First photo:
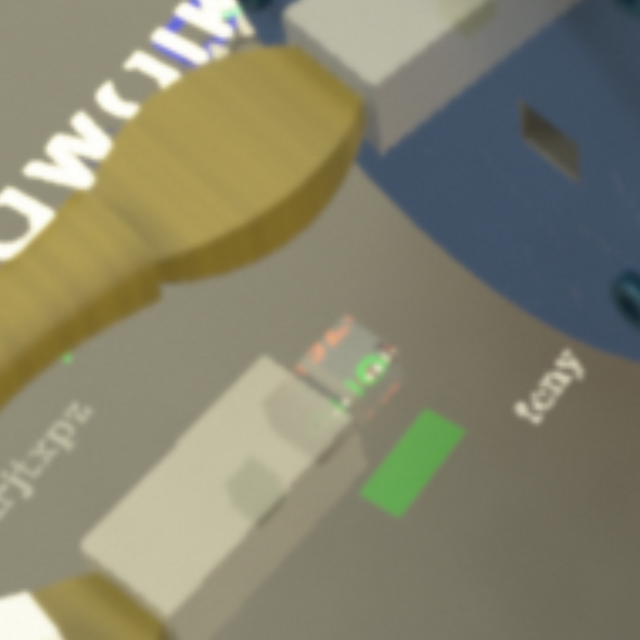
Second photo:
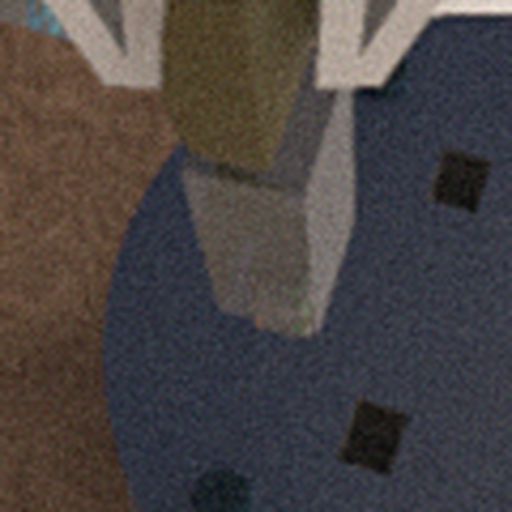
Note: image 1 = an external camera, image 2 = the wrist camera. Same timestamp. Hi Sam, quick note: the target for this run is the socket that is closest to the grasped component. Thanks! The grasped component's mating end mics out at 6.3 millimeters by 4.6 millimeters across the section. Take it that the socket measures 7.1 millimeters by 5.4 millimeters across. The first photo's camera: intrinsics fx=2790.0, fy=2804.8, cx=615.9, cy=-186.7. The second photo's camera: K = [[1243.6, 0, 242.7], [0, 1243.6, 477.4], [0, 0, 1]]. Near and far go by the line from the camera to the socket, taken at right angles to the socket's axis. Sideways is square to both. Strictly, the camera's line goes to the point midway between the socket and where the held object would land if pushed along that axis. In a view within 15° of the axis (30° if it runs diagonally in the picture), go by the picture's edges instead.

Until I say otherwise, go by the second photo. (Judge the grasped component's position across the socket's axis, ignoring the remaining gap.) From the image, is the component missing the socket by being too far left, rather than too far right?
Yes
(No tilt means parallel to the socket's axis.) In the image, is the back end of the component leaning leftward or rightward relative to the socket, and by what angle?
Leftward, 5°
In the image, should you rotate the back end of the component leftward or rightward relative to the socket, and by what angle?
Rightward, 5°
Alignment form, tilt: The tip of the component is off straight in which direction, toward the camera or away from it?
The tip is off straight by 5° away from the camera.
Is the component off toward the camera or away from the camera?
away from the camera
